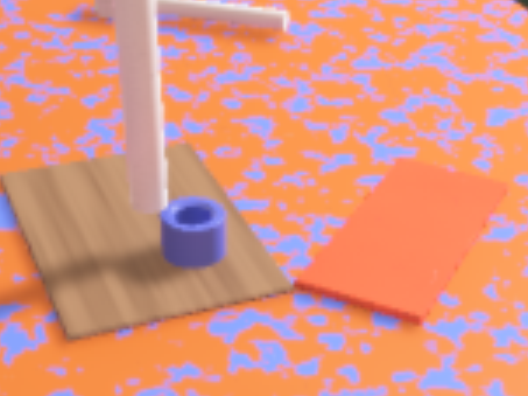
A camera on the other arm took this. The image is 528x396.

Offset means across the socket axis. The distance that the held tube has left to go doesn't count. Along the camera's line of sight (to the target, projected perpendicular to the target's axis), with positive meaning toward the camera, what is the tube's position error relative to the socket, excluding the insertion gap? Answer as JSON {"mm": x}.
{"mm": -3.1}
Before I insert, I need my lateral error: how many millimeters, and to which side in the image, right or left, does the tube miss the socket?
11.1 mm, left
